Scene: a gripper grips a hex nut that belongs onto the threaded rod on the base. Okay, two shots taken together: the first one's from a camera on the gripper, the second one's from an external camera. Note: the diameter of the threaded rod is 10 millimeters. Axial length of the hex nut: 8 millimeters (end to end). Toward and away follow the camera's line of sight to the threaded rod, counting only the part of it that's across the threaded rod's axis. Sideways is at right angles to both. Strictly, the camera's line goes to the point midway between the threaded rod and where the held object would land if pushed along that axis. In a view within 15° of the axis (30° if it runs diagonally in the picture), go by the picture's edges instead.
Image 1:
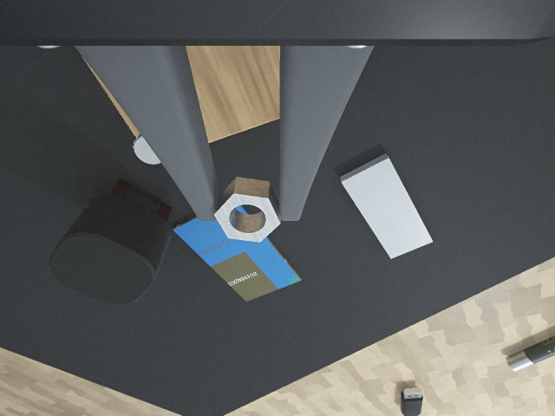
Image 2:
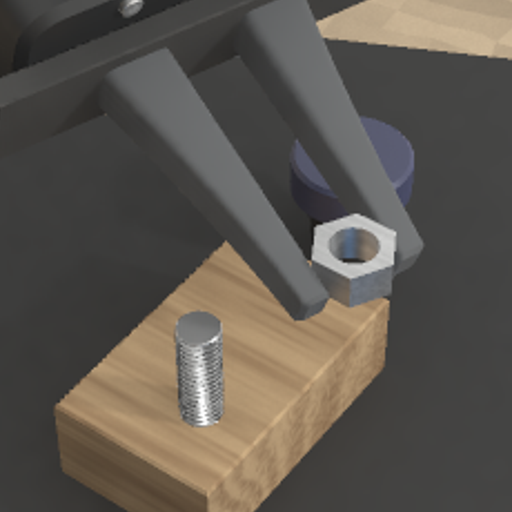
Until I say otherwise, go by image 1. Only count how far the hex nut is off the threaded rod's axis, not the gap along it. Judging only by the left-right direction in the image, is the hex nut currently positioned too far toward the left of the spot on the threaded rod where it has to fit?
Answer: No
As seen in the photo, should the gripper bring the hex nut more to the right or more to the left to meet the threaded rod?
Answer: It should bring it more to the left.
